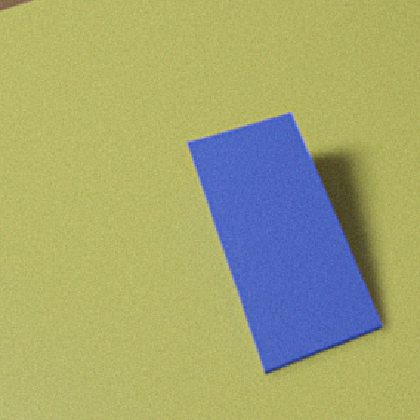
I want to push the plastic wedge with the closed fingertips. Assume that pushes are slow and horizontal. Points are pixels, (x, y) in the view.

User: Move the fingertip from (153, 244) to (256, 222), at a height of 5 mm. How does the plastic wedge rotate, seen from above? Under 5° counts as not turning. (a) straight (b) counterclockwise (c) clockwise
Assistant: a
